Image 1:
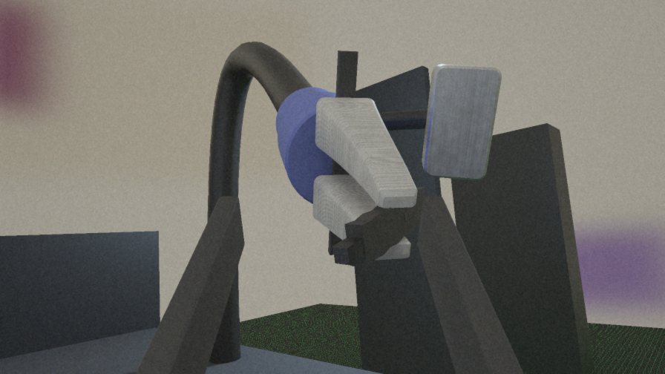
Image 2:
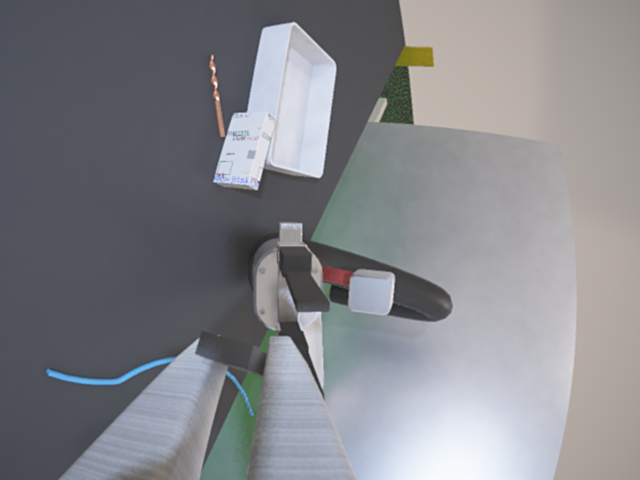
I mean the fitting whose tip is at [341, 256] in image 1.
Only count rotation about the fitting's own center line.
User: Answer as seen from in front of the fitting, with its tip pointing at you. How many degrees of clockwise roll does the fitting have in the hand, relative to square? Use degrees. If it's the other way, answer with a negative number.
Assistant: -13
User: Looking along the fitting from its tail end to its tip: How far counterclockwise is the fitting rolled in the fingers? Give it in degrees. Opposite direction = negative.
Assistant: -13
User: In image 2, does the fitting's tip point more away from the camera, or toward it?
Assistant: away
